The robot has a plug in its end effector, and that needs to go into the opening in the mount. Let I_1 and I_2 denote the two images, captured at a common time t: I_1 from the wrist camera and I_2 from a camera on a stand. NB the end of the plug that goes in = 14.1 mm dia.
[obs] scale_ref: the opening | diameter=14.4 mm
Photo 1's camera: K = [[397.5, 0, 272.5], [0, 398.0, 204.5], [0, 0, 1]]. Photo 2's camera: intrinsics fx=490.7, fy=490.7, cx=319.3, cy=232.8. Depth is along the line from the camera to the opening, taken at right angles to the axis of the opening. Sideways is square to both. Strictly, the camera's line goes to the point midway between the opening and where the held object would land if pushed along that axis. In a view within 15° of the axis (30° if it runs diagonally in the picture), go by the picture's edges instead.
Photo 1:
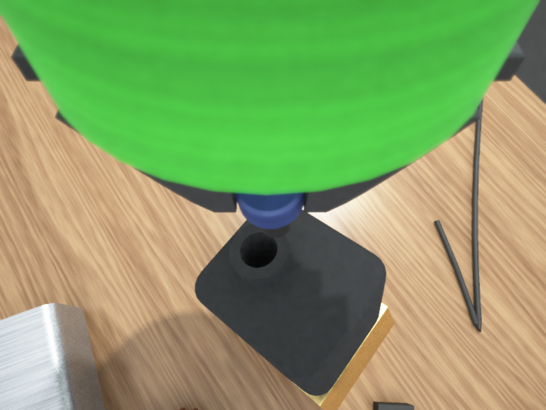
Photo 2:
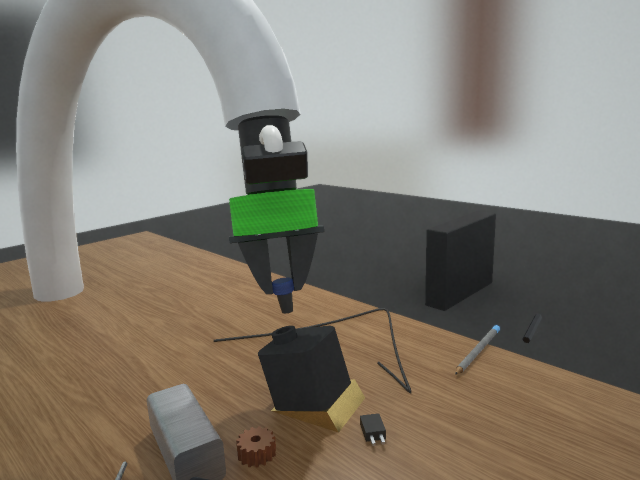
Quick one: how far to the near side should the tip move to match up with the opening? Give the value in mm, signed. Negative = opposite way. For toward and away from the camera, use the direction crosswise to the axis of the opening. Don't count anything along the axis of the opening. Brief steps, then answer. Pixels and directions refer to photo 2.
Photo 2: tip at x=287, y=311, opening at x=283, y=330
Photo 1: tip at x=275, y=223, opening at x=258, y=249
Let g be the gap along the axis, d the offset away from photo 2's camera, and s the offset to the right in photo 2
s ≈ 9.2 mm
In photo 2 it looks 15.3 mm out along the axis: 0.96 g + 0.28 d = 15.3
In photo 1 it looks 5.1 mm out along the axis: 0.44 g + 0.8 d - 0.41 s = 5.1
Solving: g = 15.1 mm, d = 2.8 mm
=> +2.8

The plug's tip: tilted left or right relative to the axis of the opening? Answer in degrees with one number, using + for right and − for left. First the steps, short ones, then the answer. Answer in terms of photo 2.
Tip at x=287, y=311
30 mm back along its center line: x=281, y=281
If it were straight, that would be at x=278, y=281
The difference has a component of 3.5 px right
At about 1.09 px/mm, that's 3.5 / 1.09 = 3.2 mm
Its tail end leans asin(3.2 / 30) = 6° that way, so its tip points left
=> -6

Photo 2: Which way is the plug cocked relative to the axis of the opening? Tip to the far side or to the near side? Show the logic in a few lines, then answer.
If it were straight, the plug would be seen about 76° from end-on
It's seen about 70° from end-on
Its tail end leans 76 - 70 = 6° to the near side, so its tip points to the far side
=> Far side
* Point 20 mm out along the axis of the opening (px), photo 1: x=245, y=226
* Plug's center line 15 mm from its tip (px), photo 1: x=272, y=205
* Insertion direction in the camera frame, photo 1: [0.18, 0.49, 0.85]
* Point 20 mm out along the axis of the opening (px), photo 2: x=276, y=310
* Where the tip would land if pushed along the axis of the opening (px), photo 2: x=292, y=326
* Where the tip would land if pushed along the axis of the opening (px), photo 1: x=282, y=241

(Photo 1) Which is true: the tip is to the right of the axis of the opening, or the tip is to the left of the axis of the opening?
Right

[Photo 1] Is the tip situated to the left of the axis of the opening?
No
